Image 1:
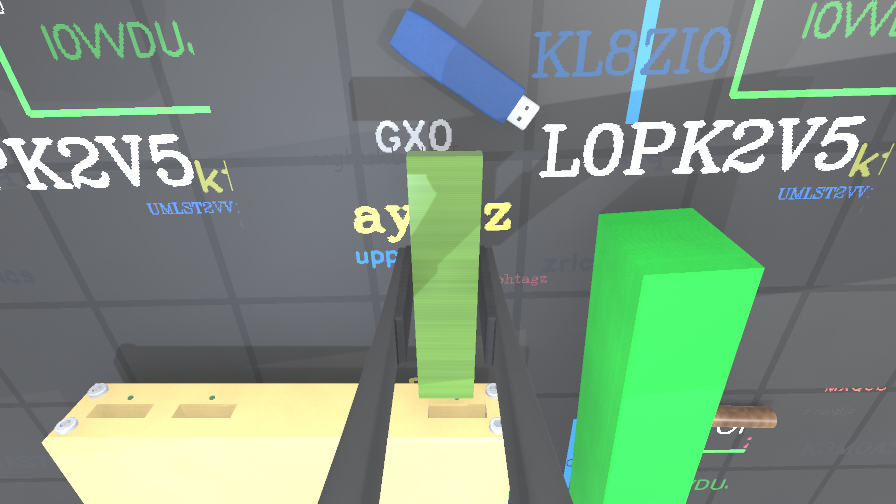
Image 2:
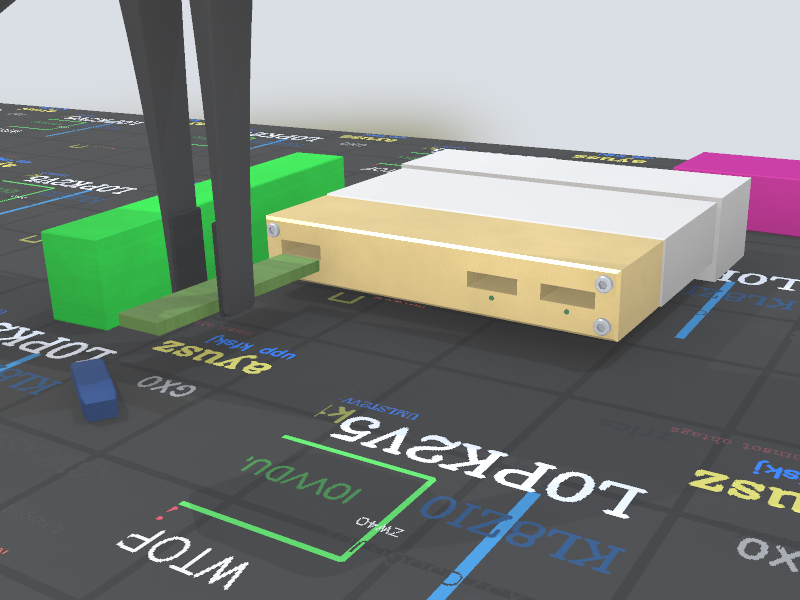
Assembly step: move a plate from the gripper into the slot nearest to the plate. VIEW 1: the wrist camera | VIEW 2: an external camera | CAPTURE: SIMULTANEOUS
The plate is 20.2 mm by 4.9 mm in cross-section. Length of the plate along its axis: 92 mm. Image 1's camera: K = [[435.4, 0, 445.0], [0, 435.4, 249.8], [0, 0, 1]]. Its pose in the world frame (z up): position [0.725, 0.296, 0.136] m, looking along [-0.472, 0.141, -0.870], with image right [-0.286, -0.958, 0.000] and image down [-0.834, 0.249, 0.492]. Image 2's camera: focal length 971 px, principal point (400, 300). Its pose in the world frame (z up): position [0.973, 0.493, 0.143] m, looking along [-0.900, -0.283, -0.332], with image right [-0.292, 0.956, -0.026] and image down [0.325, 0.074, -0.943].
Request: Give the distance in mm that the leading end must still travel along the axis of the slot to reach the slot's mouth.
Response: 5.2 mm

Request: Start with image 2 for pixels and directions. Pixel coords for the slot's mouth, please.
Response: (300, 249)

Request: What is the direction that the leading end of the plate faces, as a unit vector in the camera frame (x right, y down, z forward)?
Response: [0.55, -0.27, 0.79]

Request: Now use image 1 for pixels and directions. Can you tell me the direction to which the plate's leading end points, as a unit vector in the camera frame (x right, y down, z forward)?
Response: [0.01, 0.86, 0.51]

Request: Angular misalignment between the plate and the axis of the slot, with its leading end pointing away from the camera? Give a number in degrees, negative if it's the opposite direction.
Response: 1.2

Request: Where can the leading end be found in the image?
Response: (446, 393)

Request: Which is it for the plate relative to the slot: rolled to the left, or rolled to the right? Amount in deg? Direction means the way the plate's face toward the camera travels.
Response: 0.0°

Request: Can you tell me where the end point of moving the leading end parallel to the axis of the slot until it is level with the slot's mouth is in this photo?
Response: (446, 403)

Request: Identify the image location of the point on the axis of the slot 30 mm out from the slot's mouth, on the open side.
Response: (458, 350)

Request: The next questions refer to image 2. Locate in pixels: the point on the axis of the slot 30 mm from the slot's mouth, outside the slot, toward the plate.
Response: (254, 267)

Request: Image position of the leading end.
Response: (301, 262)

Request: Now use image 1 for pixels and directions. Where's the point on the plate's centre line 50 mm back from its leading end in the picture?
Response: (445, 284)

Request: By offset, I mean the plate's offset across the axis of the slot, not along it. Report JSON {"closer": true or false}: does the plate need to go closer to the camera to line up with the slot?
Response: {"closer": true}

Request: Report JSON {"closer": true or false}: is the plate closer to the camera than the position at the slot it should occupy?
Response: {"closer": false}

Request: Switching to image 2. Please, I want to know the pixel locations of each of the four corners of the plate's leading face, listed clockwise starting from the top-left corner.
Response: (282, 253), (319, 259), (319, 270), (283, 264)

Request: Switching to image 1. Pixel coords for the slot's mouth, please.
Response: (457, 410)

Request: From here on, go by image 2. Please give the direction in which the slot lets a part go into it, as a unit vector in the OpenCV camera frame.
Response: [0.55, -0.29, 0.78]

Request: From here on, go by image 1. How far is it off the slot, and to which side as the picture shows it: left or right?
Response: 4.2 mm to the left

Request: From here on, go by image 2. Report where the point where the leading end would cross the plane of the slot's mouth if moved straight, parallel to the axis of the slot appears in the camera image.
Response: (308, 258)

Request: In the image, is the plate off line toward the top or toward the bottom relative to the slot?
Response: Toward the bottom

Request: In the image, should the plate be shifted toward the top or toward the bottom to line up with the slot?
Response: Toward the top
